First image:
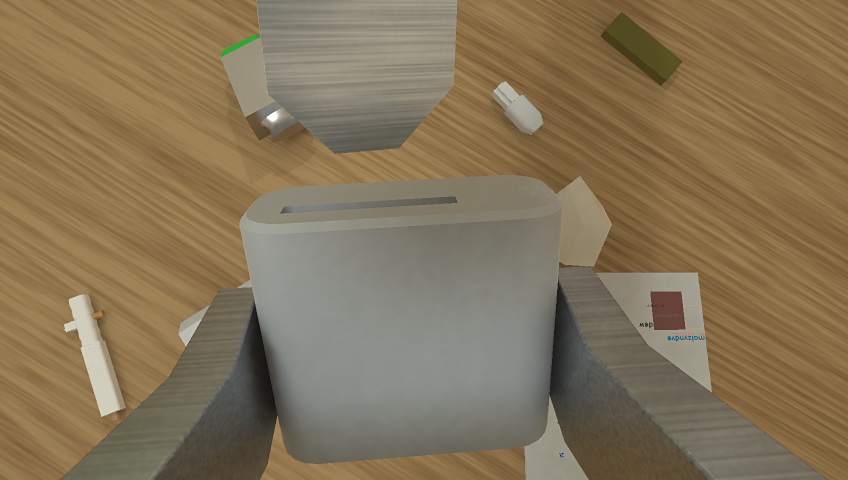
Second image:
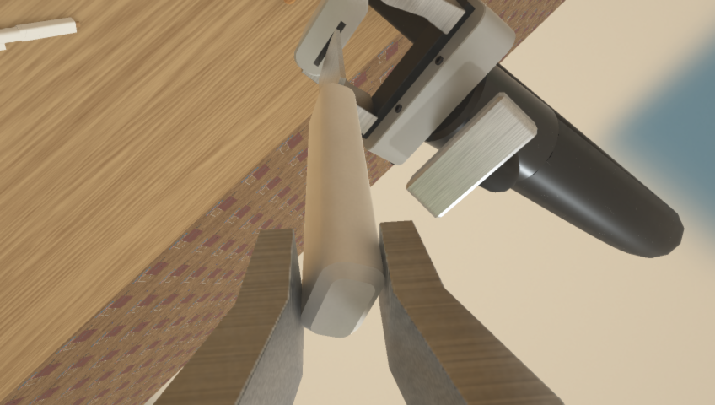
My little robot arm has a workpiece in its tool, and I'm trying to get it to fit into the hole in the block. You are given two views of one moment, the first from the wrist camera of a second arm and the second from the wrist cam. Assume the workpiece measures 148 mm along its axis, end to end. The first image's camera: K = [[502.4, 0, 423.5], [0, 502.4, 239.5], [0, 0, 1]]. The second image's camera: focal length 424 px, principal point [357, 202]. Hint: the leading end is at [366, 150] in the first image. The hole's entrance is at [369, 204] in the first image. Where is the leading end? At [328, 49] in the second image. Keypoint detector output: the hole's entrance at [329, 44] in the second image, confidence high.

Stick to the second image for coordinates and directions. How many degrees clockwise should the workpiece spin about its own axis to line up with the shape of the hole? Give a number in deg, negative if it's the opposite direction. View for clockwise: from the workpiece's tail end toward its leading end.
15

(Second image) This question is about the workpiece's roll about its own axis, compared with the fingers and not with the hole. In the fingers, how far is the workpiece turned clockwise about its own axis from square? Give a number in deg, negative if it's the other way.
22

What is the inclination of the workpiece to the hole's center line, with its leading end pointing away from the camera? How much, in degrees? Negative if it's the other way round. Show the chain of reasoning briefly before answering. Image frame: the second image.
If it were straight, the workpiece would be seen about 18° from end-on
It's seen about 17° from end-on
Its tail end leans 18 - 17 = 1° nearer to the camera, so its leading end points further from the camera
Answer: 1

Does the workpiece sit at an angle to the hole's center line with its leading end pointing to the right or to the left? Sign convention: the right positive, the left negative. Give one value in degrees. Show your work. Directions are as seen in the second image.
Leading end at [328, 49]
50 mm back along its center line: [330, 93]
If it were straight, that would be at [318, 93]
The difference has a component of 11.9 px to the right
At about 2.77 px/mm, that's 11.9 / 2.77 = 4.3 mm
Its tail end leans asin(4.3 / 50) = 5° that way, so its leading end points to the left
Answer: -5

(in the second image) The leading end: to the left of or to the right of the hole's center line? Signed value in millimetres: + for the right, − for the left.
0.3

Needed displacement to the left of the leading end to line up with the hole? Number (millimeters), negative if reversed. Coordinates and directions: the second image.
0.3
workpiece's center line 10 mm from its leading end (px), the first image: [363, 71]
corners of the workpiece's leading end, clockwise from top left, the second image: [330, 40], [332, 40], [326, 59], [324, 58]
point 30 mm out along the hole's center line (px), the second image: [323, 66]
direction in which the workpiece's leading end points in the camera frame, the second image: [-0.07, -0.60, 0.79]
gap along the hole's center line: 7.8 mm
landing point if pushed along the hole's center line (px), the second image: [329, 44]
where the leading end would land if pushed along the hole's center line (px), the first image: [371, 205]

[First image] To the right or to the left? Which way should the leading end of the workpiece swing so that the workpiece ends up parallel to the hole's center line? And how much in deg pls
3° right

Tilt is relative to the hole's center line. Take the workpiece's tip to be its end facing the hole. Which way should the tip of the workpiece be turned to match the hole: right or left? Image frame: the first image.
Right
